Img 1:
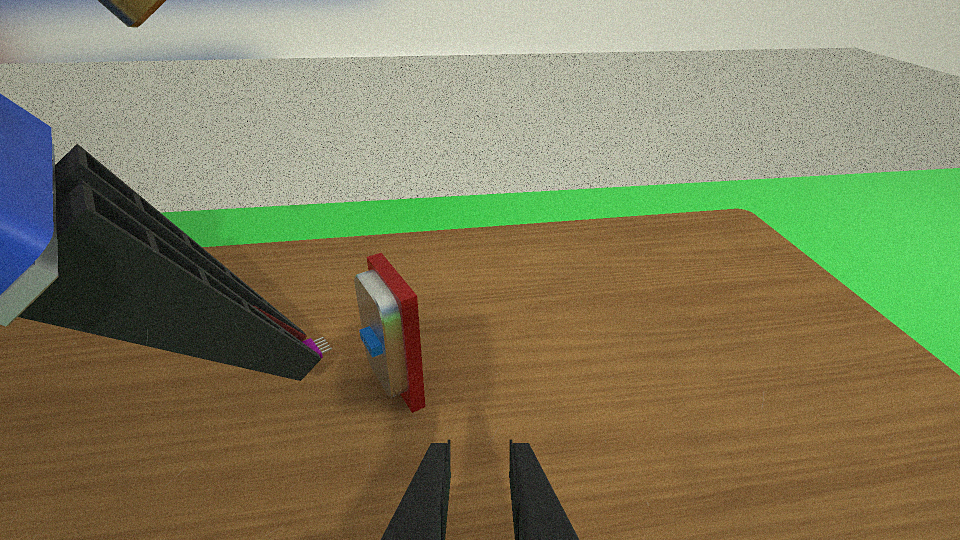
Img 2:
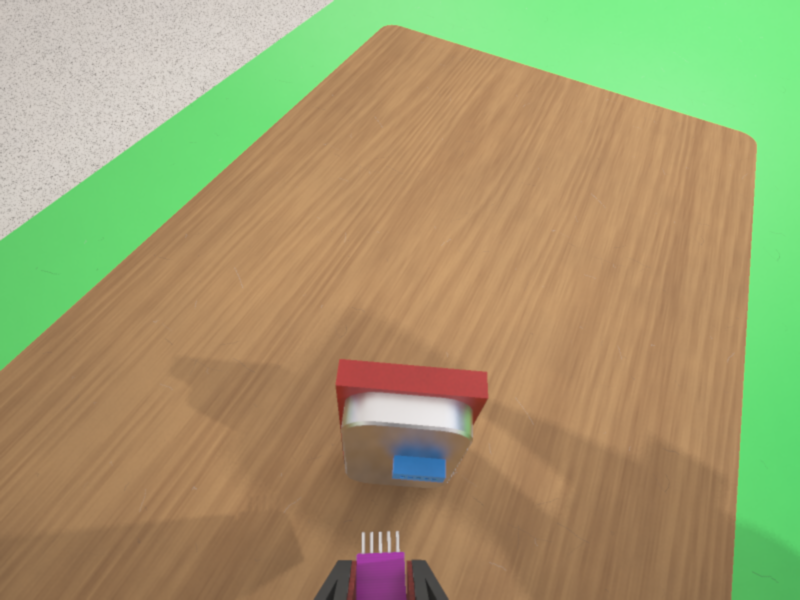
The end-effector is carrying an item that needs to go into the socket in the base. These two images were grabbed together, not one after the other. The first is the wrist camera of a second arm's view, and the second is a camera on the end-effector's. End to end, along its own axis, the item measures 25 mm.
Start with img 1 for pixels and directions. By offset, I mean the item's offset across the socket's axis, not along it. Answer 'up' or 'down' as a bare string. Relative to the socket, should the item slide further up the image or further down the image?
down
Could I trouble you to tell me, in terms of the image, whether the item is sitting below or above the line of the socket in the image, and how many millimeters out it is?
Above, 7.0 mm
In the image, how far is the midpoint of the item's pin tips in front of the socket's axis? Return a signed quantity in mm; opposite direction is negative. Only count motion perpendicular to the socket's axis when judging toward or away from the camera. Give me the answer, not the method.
-8.1
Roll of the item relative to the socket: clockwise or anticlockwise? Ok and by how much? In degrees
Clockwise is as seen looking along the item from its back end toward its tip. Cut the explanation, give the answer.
anticlockwise, 2°
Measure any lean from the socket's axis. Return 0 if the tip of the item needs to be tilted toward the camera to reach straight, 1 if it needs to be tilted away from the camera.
0
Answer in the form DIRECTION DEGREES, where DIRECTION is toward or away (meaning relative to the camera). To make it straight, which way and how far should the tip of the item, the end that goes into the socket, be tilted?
toward 4
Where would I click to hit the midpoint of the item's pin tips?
(327,342)
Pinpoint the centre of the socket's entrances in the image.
(365,343)
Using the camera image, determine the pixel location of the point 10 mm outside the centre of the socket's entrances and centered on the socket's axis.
(346,350)
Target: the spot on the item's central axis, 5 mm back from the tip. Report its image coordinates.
(318,347)
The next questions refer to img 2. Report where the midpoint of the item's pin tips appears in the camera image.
(380,532)
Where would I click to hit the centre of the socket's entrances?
(418,478)
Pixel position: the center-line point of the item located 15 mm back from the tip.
(381,591)
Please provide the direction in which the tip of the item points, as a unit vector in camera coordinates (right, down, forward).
[-0.04, -0.82, 0.57]
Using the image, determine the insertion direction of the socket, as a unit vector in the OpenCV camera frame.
[0.06, -0.82, 0.57]
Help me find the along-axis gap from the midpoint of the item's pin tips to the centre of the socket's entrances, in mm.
16.3 mm
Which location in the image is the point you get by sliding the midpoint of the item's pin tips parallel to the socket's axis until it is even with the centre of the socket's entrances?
(384,475)
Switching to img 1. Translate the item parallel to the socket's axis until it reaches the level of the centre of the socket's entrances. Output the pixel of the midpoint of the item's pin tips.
(358,331)
